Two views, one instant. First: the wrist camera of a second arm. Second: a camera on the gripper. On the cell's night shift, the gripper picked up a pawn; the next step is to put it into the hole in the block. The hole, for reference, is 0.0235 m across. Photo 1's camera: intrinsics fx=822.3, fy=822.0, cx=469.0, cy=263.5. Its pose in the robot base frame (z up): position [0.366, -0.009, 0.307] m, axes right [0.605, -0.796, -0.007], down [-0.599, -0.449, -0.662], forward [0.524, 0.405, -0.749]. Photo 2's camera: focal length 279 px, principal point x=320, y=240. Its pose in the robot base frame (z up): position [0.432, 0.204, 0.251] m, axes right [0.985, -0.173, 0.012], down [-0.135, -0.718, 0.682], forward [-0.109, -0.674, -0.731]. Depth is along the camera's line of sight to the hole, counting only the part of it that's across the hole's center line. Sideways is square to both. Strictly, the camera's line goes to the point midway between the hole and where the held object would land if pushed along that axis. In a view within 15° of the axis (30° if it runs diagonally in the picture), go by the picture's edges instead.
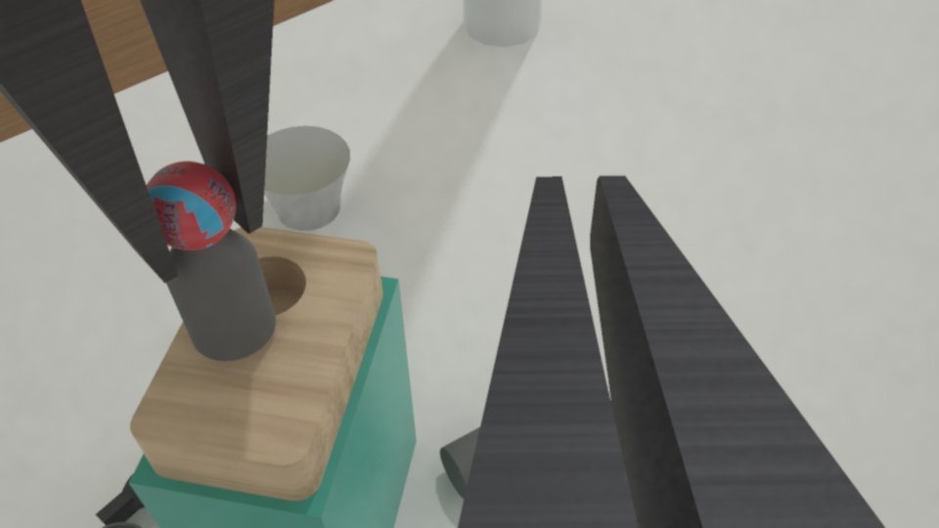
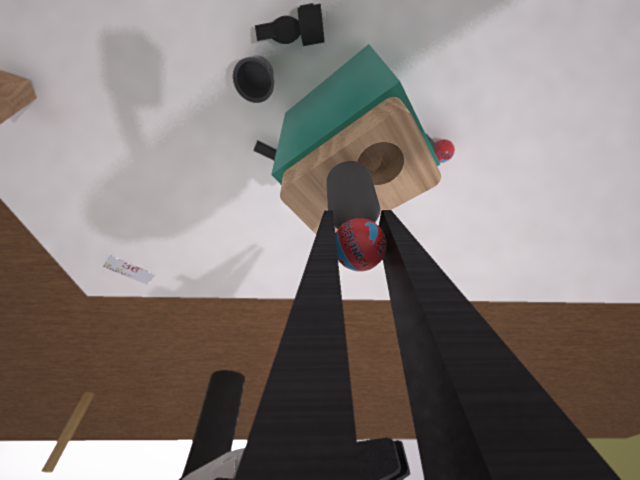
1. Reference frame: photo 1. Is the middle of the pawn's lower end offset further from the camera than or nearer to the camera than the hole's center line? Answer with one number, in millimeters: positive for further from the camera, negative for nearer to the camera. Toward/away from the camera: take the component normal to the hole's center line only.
-12.7
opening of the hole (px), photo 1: x=265, y=286
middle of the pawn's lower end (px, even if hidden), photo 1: x=234, y=327
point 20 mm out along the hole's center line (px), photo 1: x=251, y=239
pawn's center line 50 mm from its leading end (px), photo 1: x=185, y=196
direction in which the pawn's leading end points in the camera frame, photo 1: [0.01, 0.66, 0.75]
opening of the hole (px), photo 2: x=380, y=164
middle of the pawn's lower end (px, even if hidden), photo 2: x=348, y=181
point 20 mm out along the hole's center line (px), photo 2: x=387, y=186
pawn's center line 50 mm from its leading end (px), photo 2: x=360, y=250
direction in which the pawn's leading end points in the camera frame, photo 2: [-0.01, -0.68, 0.73]
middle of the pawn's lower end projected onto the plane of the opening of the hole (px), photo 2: x=348, y=179
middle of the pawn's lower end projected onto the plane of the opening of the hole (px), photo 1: x=235, y=331
